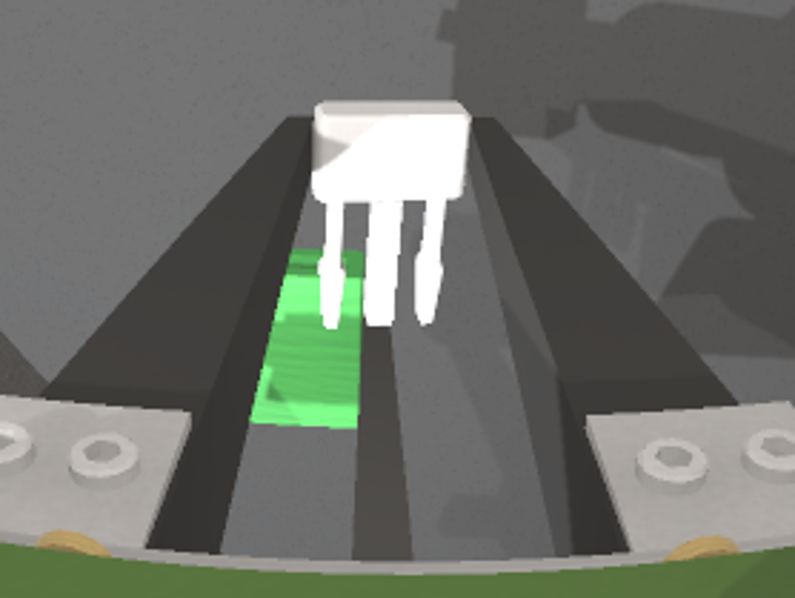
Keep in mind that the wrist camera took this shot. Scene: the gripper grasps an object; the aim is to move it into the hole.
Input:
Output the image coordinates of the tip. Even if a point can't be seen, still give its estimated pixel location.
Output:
(377, 318)
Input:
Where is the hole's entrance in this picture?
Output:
(293, 261)
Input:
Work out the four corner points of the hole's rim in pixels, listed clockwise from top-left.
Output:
(241, 252), (348, 257), (346, 270), (237, 264)
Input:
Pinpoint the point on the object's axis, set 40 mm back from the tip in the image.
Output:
(391, 141)
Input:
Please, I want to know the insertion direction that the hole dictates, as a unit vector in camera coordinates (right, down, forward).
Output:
[-0.04, 0.96, 0.29]
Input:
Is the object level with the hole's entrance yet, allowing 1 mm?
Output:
Yes
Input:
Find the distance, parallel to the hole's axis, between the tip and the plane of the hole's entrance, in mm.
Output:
0.6 mm
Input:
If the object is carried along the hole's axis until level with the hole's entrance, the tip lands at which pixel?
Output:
(377, 321)
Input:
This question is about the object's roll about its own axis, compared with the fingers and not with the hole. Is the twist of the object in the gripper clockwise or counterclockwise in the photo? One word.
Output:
counterclockwise
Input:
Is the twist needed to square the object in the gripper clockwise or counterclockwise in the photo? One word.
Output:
clockwise
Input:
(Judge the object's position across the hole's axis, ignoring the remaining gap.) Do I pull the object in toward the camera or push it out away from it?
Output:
Push it out away from the camera, 26.6 mm.
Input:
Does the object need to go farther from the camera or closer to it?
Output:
Farther from the camera, by 26.6 mm.
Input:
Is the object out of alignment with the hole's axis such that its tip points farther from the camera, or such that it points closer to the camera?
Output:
Farther
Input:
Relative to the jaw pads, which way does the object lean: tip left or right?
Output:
Left
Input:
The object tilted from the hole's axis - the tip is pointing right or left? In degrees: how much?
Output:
Left, 1.8°
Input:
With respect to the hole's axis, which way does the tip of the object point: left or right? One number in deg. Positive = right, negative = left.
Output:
-1.8
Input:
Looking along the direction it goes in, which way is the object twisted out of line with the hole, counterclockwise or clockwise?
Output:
It's twisted 12.0° counterclockwise out of line.
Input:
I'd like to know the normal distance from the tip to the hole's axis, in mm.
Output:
32.5 mm
